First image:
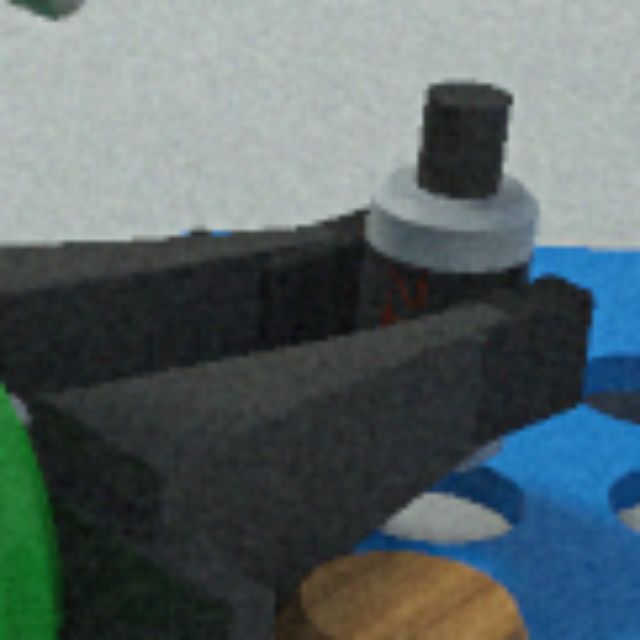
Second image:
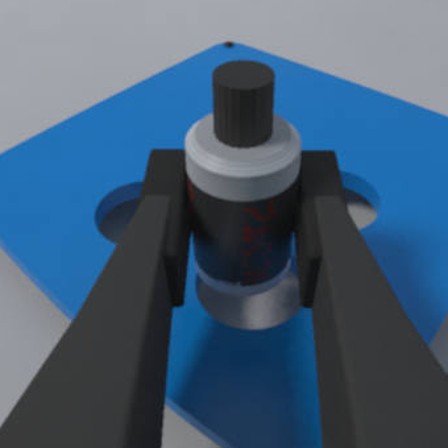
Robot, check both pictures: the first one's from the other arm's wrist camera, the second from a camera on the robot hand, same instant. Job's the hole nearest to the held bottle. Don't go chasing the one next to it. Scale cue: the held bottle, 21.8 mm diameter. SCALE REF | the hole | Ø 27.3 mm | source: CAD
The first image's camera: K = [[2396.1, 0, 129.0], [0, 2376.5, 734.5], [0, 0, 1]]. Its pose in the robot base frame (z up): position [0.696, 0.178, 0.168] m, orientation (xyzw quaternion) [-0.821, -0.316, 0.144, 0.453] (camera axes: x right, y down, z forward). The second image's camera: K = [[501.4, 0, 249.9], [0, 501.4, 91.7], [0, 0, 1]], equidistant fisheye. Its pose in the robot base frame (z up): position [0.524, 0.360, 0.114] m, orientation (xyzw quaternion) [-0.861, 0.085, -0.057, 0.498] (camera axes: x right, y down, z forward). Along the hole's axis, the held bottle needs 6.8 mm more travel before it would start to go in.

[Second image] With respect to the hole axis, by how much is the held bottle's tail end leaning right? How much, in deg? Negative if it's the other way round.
0
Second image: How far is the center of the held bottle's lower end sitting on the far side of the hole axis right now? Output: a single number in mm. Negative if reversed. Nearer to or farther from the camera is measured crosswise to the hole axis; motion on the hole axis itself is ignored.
0.1
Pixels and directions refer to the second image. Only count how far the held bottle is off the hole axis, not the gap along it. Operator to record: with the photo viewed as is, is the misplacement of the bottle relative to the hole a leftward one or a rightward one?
Leftward
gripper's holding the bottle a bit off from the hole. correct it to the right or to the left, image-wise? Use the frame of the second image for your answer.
to the right
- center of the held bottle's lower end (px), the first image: [423, 445]
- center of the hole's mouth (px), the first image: [428, 495]
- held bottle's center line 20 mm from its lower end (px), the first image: [441, 310]
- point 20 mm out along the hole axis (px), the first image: [446, 363]
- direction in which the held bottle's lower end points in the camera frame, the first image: [-0.05, 0.84, 0.55]
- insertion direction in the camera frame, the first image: [-0.05, 0.84, 0.55]
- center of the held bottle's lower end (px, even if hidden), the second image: [242, 264]
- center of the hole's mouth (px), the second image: [251, 282]
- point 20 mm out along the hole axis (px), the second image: [253, 224]
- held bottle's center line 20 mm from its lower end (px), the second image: [242, 201]
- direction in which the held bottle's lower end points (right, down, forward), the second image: [-0.01, 0.87, 0.50]
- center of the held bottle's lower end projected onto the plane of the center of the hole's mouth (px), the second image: [242, 282]
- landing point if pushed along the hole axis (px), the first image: [417, 488]
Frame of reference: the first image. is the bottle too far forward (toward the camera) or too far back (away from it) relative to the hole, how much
too far back, 1.6 mm
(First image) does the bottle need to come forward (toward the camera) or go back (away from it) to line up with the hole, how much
forward, 1.6 mm
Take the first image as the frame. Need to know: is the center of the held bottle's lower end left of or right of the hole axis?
left
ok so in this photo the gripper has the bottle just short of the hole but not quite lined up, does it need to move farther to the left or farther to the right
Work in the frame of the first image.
farther to the right
